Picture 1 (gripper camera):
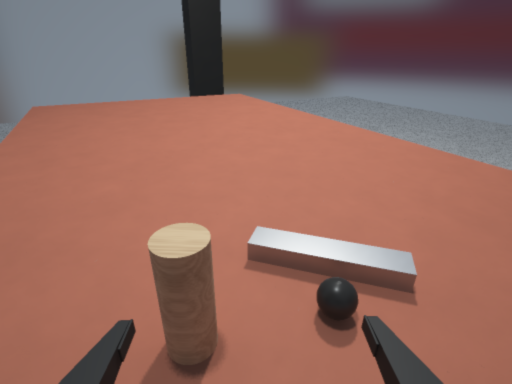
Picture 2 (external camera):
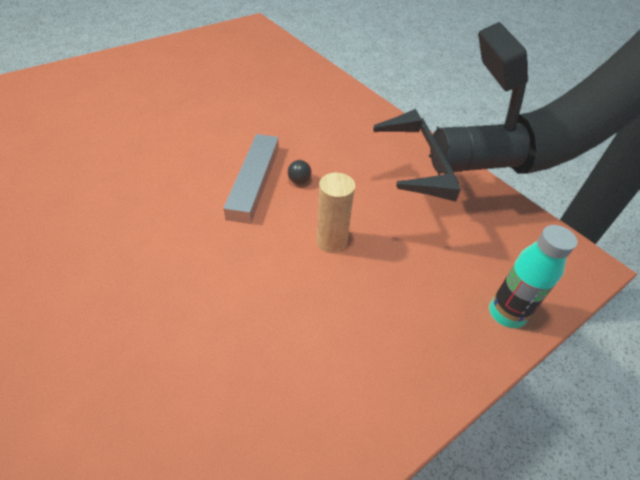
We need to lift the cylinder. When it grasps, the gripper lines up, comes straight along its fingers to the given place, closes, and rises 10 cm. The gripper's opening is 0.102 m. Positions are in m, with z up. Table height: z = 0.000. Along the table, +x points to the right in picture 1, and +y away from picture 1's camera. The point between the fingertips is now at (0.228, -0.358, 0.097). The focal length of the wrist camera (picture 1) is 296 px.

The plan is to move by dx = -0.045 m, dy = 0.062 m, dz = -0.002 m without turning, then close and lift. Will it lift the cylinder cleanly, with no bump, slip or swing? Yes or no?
Yes

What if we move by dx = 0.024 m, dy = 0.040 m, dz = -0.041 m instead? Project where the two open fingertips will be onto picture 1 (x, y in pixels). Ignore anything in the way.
(208, 317) and (369, 314)

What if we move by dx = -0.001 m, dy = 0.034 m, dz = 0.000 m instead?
(155, 273) and (340, 271)
